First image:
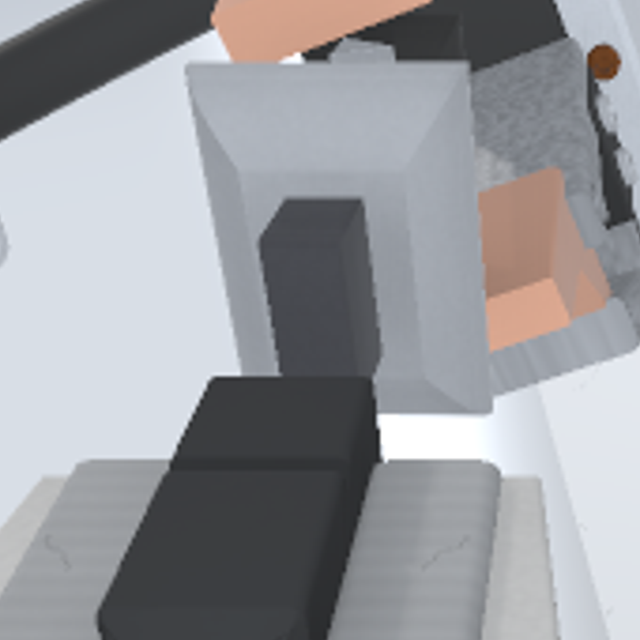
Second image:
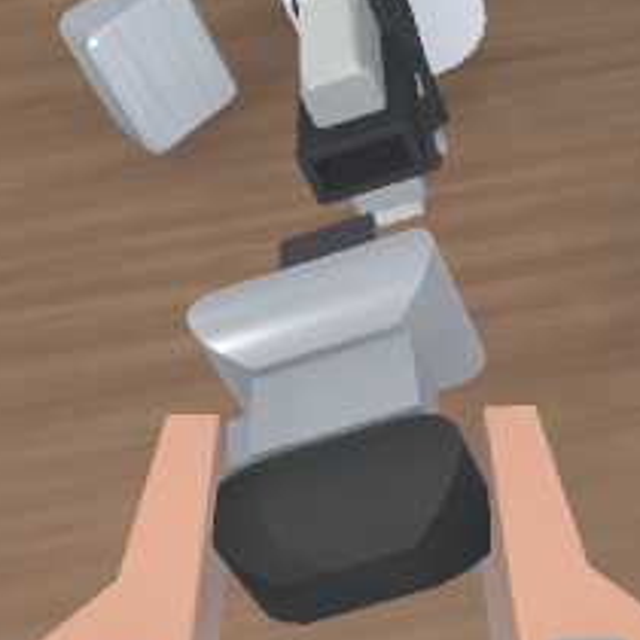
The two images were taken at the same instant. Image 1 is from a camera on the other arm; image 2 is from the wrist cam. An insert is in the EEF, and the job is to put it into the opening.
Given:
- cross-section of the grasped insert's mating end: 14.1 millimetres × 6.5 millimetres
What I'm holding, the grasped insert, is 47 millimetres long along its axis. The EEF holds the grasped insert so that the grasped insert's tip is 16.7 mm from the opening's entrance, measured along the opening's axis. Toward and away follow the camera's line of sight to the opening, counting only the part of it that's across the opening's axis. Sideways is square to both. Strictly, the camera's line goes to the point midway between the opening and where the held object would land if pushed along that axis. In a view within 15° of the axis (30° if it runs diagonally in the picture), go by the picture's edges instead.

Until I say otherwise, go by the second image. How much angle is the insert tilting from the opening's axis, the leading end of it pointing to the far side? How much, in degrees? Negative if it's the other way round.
-1
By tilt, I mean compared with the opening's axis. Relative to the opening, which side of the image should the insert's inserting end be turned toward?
Right
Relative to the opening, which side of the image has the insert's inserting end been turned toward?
Left
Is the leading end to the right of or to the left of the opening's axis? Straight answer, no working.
Left
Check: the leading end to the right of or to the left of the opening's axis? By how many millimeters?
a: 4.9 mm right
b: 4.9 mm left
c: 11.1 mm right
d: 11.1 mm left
b
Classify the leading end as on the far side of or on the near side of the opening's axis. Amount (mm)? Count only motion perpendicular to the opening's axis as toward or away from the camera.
Near side, 0.8 mm
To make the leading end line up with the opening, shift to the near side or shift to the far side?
Far side
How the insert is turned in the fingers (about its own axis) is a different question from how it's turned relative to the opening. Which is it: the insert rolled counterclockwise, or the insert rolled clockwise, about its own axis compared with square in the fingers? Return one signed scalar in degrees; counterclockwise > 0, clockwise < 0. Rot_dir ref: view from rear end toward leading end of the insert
19
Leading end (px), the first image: x=310, y=328
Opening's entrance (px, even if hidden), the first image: x=309, y=489
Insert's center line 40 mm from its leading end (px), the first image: x=395, y=161
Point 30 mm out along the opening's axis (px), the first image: x=370, y=303
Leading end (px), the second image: x=333, y=240
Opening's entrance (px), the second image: x=363, y=166
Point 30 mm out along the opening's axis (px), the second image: x=372, y=318
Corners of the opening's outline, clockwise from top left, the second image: x=312, y=163, x=399, y=135, x=414, y=168, x=328, y=195
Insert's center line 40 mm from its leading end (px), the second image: x=354, y=519
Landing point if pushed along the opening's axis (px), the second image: x=332, y=163
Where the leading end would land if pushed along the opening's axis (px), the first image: x=267, y=437
